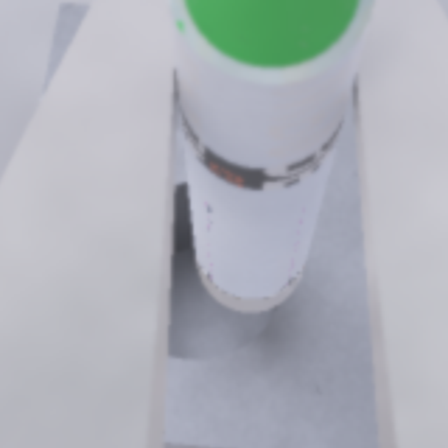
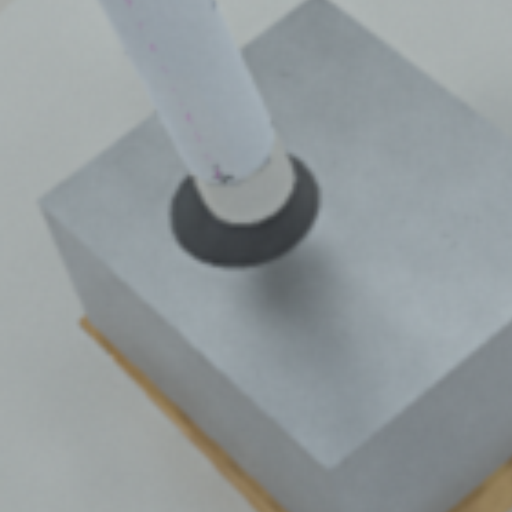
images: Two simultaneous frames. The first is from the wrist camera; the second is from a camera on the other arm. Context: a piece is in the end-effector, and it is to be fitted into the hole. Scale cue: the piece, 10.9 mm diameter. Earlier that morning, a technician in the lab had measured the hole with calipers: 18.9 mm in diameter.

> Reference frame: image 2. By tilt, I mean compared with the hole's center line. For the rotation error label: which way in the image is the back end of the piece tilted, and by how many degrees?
Left, 5°
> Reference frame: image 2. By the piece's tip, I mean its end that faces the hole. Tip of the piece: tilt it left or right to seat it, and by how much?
Left by 5°
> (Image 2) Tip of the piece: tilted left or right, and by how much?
Right by 5°
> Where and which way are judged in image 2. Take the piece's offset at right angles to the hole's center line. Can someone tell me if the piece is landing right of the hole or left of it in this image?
It's landing right of it.
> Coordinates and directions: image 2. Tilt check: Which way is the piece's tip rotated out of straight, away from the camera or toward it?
The tip is rotated 5° away from the camera.
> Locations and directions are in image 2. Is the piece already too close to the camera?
Yes
